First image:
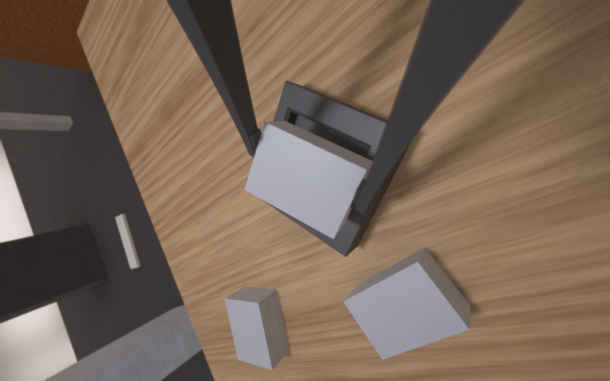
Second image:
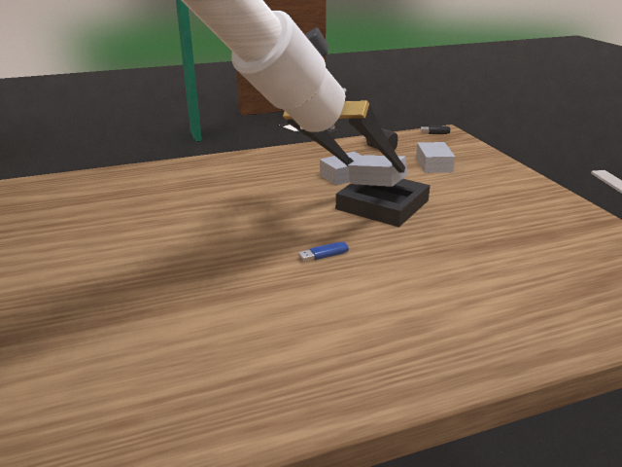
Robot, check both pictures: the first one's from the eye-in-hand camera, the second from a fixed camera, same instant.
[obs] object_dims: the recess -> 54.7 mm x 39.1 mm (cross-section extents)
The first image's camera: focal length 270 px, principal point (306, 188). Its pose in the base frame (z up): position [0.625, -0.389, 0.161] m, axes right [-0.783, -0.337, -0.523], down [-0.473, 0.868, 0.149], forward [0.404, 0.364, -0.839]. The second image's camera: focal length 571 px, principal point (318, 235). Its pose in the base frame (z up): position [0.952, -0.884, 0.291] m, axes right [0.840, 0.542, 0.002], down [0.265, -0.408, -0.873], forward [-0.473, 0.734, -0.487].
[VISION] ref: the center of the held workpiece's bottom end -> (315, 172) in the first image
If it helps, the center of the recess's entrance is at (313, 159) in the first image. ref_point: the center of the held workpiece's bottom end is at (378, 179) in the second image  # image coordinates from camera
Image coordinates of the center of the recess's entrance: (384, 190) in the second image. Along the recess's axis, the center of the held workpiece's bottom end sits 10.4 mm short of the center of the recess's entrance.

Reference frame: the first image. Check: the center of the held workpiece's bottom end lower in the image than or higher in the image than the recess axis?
Lower
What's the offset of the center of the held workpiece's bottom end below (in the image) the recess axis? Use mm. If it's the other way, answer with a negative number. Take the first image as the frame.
7.6
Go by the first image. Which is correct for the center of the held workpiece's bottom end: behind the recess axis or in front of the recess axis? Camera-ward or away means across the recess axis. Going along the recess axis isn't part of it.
In front
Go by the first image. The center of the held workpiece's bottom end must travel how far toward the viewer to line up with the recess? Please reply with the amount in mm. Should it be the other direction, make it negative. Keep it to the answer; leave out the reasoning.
-5.9
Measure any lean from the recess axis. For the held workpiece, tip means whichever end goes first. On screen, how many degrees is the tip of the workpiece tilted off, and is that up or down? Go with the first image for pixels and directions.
6°, up
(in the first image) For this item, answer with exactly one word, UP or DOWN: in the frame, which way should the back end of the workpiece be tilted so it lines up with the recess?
UP
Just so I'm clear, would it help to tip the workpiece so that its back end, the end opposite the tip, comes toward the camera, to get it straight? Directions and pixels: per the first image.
No
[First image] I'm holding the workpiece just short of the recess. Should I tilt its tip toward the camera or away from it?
Toward the camera.
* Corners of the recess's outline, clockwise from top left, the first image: (289, 110), (367, 147), (339, 209), (270, 168)
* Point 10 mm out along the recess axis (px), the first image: (304, 160)
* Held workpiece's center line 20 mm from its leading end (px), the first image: (301, 179)
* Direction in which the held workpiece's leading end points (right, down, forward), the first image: [0.37, -0.24, 0.90]
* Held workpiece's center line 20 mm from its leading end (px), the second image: (376, 162)
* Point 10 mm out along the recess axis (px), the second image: (384, 182)
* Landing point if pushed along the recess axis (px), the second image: (378, 188)
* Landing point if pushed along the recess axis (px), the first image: (324, 170)
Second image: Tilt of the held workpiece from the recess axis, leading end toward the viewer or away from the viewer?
Toward
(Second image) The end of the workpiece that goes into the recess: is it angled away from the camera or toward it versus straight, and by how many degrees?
Toward the camera, 5°
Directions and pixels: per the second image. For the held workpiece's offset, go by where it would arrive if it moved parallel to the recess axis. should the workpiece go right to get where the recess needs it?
yes
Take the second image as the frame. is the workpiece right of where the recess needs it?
no
